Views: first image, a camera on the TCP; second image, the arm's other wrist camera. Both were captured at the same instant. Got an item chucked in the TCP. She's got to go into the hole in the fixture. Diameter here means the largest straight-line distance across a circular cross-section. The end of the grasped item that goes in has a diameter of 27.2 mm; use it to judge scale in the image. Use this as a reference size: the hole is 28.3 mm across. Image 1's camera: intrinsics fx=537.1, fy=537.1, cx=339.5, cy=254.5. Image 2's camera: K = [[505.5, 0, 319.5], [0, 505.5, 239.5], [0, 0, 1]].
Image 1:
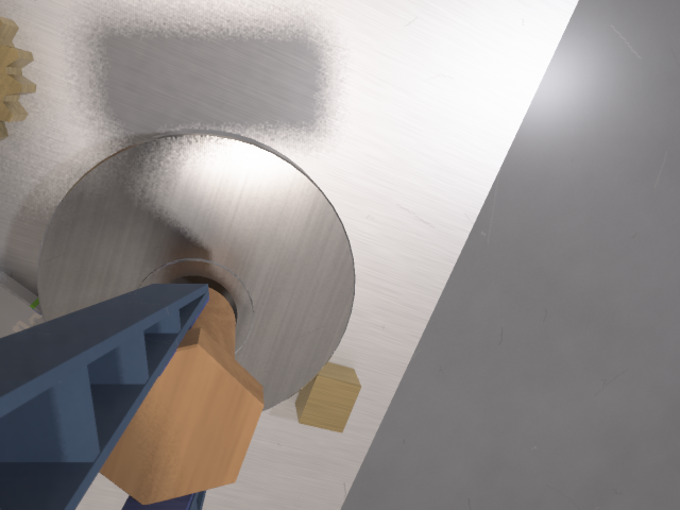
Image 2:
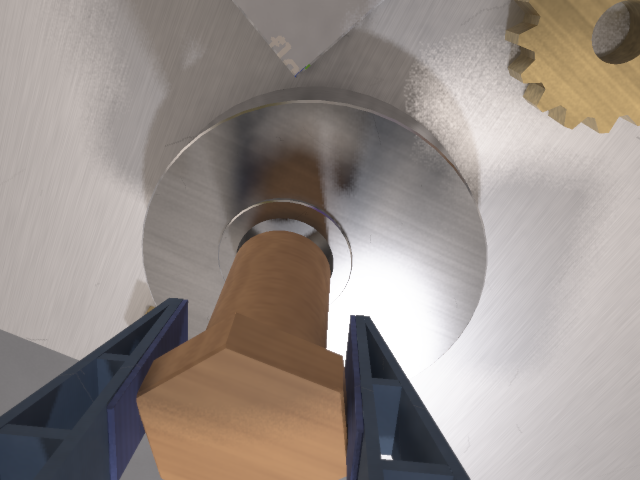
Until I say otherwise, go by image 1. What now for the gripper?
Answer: It's lined up and straight, so guide it straight in.
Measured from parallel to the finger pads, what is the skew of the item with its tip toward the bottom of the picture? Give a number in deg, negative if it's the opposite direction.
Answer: 0
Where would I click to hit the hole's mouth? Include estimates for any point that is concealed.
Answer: (193, 316)
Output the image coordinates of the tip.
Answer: (192, 322)
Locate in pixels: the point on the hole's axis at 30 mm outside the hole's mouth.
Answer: (184, 358)
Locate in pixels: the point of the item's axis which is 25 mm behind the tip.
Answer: (184, 358)
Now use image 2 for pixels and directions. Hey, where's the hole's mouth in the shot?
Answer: (284, 262)
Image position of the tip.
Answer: (282, 270)
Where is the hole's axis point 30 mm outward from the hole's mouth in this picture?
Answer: (270, 326)
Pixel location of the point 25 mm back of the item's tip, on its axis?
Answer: (270, 324)
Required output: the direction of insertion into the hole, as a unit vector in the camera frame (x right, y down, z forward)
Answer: [0.05, -0.46, 0.89]
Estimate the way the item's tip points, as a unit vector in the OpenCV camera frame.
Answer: [0.05, -0.46, 0.89]
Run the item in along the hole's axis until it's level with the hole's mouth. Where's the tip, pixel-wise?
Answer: (284, 262)
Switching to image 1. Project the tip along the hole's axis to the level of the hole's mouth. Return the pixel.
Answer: (193, 316)
